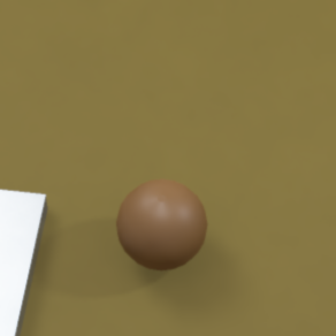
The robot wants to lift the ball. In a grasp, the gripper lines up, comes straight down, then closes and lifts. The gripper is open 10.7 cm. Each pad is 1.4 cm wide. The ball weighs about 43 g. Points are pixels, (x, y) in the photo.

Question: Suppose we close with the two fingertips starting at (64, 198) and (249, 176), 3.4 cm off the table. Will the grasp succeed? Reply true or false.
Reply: false
